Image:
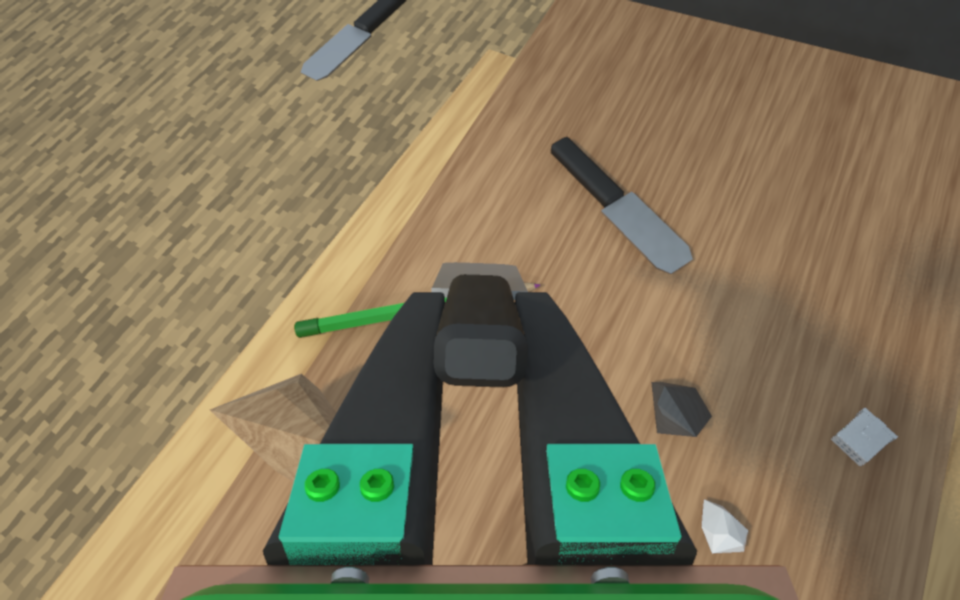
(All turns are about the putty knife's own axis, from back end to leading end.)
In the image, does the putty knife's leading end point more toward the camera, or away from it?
away
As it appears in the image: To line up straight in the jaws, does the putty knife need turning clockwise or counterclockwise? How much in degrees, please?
2 degrees counterclockwise
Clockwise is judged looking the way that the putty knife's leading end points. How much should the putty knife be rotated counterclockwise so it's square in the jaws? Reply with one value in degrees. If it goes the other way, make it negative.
2
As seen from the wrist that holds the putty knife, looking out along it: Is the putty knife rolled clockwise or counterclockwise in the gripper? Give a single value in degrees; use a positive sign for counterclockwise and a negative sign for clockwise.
-2
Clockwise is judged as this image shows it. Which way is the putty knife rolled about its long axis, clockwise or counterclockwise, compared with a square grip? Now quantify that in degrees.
2 degrees clockwise
